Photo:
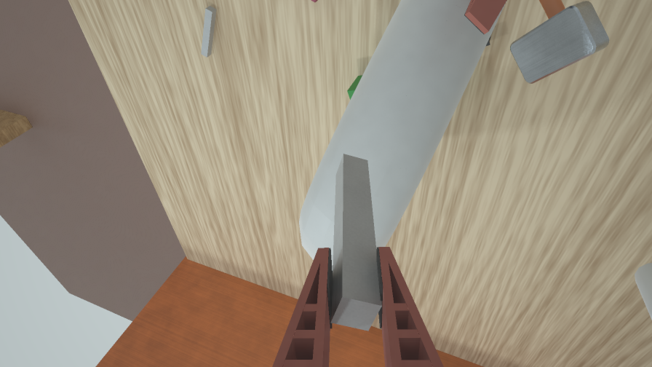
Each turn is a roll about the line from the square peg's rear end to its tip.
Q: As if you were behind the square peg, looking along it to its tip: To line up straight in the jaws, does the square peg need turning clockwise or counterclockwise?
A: Counterclockwise

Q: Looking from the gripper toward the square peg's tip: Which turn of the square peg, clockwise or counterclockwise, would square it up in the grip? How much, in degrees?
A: 19° counterclockwise

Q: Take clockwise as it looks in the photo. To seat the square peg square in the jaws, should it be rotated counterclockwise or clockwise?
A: Counterclockwise

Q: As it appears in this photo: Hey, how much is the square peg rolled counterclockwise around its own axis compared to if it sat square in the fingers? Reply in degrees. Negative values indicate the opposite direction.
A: -19
